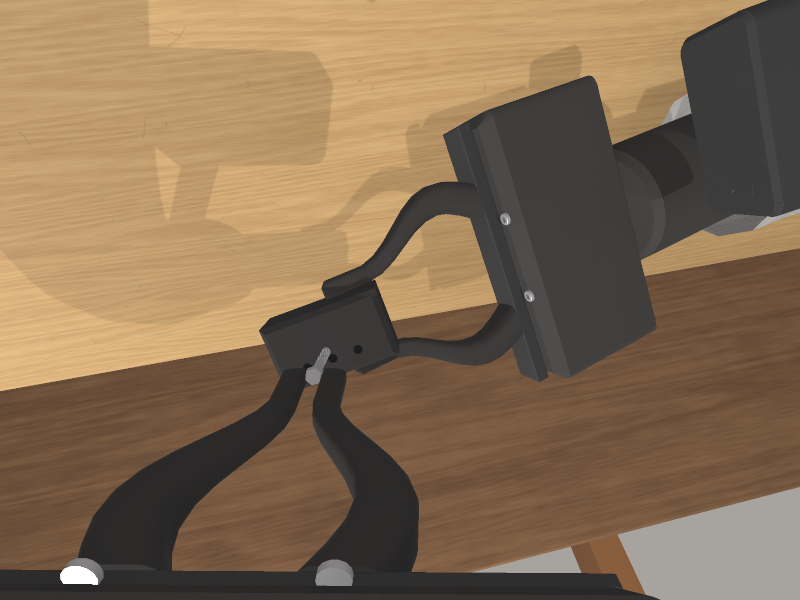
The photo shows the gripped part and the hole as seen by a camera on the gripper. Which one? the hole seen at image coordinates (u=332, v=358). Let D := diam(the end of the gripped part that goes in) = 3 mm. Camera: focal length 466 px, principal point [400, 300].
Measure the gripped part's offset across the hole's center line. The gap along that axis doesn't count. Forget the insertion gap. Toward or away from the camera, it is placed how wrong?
Too much toward the camera
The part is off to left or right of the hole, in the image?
Left
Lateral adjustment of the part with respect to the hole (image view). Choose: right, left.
Right
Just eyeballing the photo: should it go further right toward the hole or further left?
It should go further right.
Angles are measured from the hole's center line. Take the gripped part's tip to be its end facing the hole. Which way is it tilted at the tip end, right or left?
right
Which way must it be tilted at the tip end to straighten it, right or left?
left
